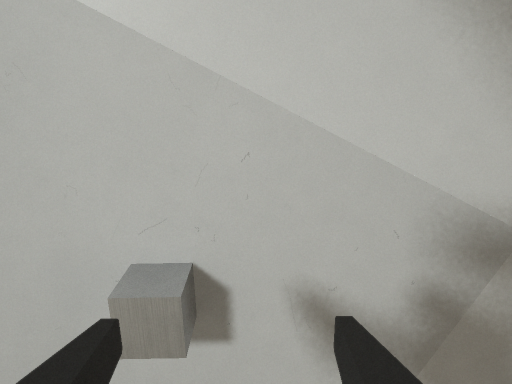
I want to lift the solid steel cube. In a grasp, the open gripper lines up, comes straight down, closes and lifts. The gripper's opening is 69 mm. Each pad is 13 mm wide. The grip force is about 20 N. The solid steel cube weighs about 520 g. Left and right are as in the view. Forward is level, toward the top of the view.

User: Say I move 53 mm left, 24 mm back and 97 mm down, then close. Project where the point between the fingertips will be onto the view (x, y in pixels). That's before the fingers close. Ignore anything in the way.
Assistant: (151, 260)

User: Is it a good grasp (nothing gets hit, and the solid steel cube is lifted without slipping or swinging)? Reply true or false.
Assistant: false

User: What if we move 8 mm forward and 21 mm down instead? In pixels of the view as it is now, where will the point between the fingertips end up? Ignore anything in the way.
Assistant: (231, 278)

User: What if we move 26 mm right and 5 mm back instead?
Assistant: (306, 346)

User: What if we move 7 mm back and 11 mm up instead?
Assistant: (225, 376)

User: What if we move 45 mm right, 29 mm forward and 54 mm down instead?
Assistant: (338, 197)

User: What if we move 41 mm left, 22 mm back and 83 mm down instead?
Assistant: (164, 269)

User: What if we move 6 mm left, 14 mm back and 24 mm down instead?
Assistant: (217, 323)

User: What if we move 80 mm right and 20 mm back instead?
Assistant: (465, 383)

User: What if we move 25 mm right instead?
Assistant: (304, 333)
